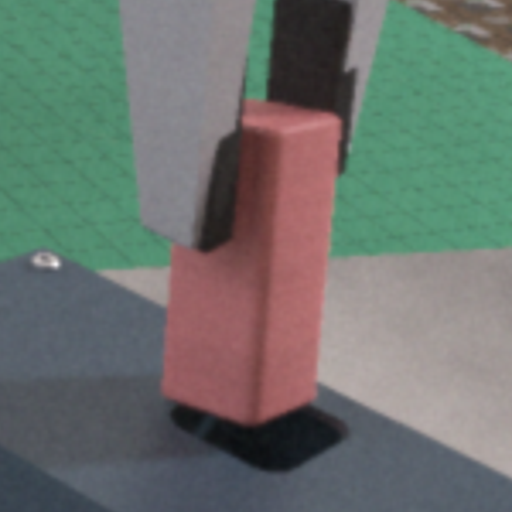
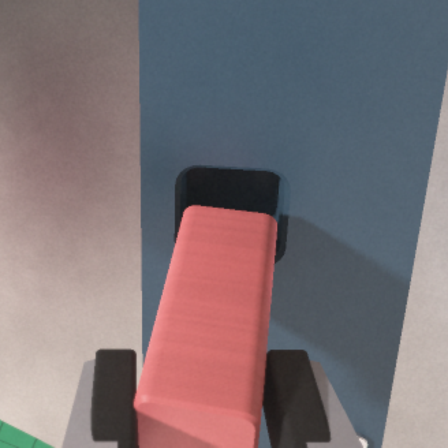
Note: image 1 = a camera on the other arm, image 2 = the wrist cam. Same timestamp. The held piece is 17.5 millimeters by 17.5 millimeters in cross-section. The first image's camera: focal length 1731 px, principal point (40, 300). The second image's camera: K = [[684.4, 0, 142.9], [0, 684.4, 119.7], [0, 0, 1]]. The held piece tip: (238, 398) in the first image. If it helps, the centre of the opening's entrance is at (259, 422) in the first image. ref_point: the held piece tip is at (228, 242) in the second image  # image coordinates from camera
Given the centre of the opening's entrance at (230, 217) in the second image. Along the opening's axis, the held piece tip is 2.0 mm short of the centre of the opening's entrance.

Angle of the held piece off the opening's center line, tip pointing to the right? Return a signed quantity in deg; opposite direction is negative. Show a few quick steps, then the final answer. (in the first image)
Tip at (238, 398)
30 mm back along its center line: (253, 199)
If it were straight, that would be at (272, 212)
The difference has a component of 20.8 px to the left
At about 7.17 px/mm, that's 20.8 / 7.17 = 2.9 mm
Its tail end leans asin(2.9 / 30) = 6° that way, so its tip points to the right
Answer: +6
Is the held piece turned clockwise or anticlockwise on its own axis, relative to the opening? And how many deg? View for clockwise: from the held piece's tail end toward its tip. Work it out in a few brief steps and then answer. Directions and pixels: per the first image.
Across its tip, its midline runs from (194, 383) to (283, 413)
Matched to the opening, that would run from (194, 384) to (284, 413)
So it's rolled about 1° clockwise
Answer: clockwise, 1°
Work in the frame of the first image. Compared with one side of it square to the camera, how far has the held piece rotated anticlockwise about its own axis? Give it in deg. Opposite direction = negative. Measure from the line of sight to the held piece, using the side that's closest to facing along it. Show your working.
Across its tip, its midline runs from (194, 383) to (283, 413)
Square to the camera, that would run from (183, 393) to (293, 402)
So it's rolled about 35° clockwise
Answer: -35
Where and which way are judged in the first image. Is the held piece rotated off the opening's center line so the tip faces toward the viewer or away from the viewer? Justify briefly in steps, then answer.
If it were straight, the held piece would be seen about 61° from end-on
It's seen about 70° from end-on
Its tail end leans 70 - 61 = 9° away from the viewer, so its tip points toward the viewer
Answer: toward
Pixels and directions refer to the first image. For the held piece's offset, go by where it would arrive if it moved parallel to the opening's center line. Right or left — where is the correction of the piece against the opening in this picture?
Right
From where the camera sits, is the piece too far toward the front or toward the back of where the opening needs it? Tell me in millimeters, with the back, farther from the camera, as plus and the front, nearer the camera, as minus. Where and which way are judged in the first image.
+2.5 mm
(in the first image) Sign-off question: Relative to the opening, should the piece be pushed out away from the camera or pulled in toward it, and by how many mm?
In toward the camera, 2.5 mm
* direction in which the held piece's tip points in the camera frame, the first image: [-0.04, 0.95, 0.30]
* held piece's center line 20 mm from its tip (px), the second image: (215, 323)
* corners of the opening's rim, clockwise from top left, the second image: (180, 168), (286, 174), (279, 263), (179, 256)
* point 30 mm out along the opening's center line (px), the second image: (226, 319)
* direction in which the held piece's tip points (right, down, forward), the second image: [0.22, -0.53, 0.82]
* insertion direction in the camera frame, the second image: [0.14, -0.39, 0.91]
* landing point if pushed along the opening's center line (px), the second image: (229, 236)
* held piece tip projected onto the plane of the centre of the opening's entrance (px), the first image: (236, 409)
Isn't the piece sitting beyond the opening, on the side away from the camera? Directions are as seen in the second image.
Yes
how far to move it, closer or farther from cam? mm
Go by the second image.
closer, 4.5 mm
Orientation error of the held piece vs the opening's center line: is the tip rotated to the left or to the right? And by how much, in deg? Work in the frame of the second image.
right, 5°
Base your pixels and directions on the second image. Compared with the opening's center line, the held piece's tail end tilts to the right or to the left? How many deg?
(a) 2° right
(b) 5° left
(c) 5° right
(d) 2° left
b
